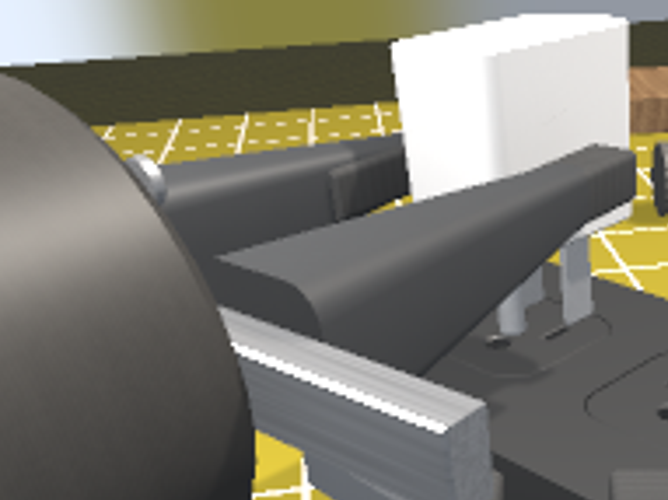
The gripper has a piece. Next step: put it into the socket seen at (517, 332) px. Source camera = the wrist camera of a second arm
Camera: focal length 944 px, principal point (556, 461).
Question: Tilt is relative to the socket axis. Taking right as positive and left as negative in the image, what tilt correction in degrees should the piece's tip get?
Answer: -2°
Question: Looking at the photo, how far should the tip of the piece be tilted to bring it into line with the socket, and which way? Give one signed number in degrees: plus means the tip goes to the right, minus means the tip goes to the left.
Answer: -2°
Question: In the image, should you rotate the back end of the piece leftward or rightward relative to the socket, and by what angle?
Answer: Rightward, 2°
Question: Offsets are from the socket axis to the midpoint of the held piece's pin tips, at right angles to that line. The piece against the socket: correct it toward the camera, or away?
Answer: away
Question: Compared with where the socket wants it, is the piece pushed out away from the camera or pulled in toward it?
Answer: Pulled in
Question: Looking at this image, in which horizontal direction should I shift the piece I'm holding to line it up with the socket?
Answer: To the left.
